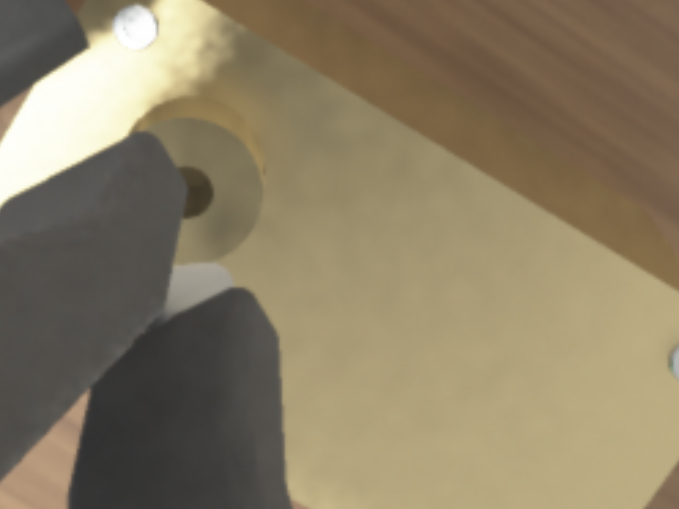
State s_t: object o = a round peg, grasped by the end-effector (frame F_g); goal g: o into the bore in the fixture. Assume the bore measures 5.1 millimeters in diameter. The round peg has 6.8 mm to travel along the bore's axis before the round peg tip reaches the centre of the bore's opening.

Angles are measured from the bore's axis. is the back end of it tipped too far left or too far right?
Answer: left
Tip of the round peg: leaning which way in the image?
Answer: Right
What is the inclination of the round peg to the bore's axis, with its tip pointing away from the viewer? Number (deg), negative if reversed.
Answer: 12
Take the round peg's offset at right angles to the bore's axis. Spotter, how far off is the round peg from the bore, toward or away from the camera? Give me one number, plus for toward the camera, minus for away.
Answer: -7 mm
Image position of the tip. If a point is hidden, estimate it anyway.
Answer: (210, 287)
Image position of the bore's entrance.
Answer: (186, 192)
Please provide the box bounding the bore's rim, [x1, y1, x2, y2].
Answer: [159, 166, 213, 218]
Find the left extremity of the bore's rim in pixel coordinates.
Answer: (159, 187)
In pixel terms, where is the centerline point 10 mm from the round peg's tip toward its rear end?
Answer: (180, 293)
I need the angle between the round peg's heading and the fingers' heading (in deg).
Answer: 25
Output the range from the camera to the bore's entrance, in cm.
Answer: 16.4 cm
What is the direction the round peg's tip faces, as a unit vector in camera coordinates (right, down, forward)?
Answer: [0.20, -0.01, 0.98]
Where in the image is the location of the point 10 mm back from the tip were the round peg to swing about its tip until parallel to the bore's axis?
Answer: (204, 323)
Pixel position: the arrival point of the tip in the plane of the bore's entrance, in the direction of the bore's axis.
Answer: (213, 265)
